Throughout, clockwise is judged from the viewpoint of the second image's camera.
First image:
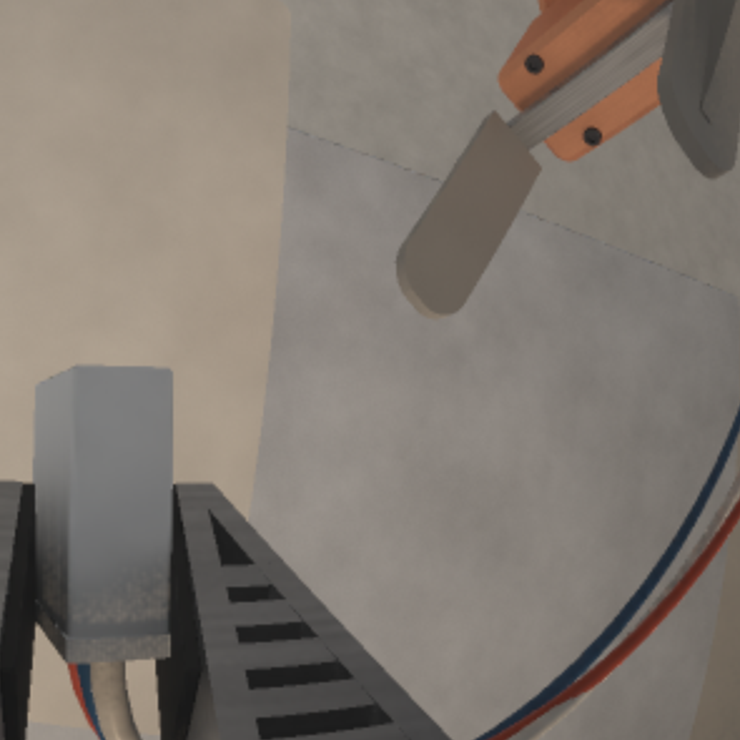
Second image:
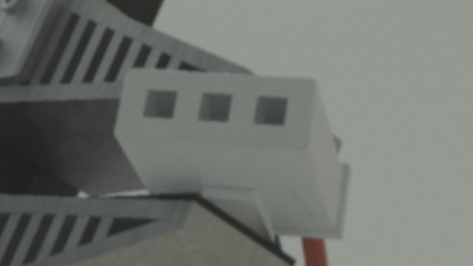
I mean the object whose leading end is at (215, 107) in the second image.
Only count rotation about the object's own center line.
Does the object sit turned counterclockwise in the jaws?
Yes
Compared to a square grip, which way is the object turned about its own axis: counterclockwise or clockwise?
Counterclockwise
